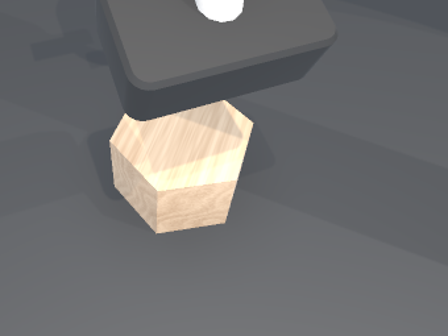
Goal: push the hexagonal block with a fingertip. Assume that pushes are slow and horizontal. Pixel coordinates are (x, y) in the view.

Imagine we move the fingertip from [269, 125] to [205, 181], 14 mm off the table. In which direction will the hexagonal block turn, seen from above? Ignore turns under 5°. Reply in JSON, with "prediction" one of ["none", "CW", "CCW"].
{"prediction": "CW"}
